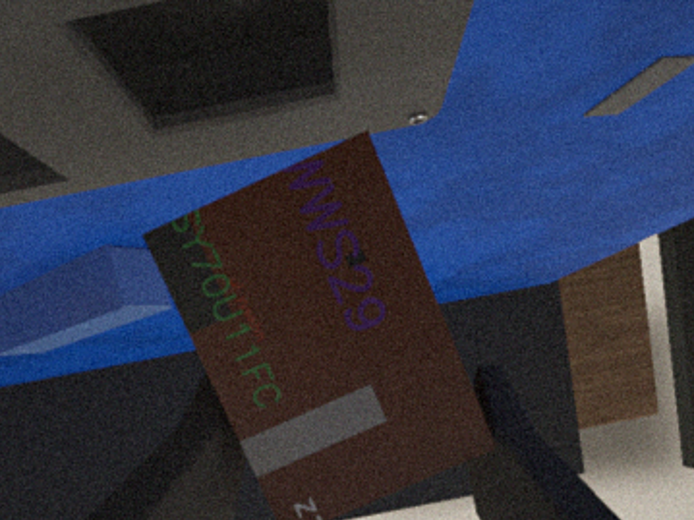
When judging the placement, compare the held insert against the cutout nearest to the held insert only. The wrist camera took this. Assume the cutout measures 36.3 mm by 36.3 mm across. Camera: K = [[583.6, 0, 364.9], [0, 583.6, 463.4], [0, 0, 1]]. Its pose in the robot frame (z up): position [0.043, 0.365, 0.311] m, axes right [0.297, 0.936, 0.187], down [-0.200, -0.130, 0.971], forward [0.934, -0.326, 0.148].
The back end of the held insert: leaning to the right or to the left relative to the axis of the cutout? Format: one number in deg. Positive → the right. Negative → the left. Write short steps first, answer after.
Leading end at (271, 216)
30 mm back along its center line: (342, 379)
If it were straight, that would be at (306, 390)
The difference has a component of 37.2 px to the right
At about 5.62 px/mm, that's 37.2 / 5.62 = 6.6 mm
Its back end leans asin(6.6 / 30) = 13° that way, so its leading end points to the left
Answer: 13
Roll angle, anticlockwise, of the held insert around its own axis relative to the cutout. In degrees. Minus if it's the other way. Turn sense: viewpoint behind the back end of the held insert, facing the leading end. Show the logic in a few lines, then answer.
Across its leading end, its midline runs from (178, 258) to (365, 173)
Matched to the cutout, that would run from (178, 259) to (365, 172)
So it's rolled about 0°
Answer: 0
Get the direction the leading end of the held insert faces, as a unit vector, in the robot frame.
[-0.07, -0.21, -0.98]
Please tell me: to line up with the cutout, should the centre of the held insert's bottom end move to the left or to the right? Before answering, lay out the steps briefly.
Leading end at (271, 216), cutout at (225, 69)
Gap along the axis ≈ 24.4 mm
Pushed straight in, it lands at (240, 62)
Its miss has a component of 15.9 px to the right
Scale that way ≈ 6.08 px/mm
Offset = 15.9 / 6.08 = 2.6 mm
Answer: left
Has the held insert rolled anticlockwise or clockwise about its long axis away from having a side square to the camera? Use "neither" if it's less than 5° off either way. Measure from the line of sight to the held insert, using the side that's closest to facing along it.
neither
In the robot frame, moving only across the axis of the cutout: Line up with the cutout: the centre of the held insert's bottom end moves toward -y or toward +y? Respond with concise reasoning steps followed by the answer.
Move to the right ≈ -2.6 mm, along [0.41, 0.91, 0.00]
Move away from the viewer ≈ 1.3 mm, along [0.91, -0.41, 0.00]
y: -2.6 × 0.91 + 1.3 × -0.41 = -2.9 mm
Answer: -y
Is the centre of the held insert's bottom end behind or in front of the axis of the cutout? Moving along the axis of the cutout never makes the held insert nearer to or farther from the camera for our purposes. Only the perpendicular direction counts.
in front
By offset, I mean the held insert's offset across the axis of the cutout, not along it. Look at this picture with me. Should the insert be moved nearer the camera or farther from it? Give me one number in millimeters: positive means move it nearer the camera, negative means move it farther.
-1.3 mm
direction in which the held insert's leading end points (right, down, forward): [-0.40, -0.91, -0.14]
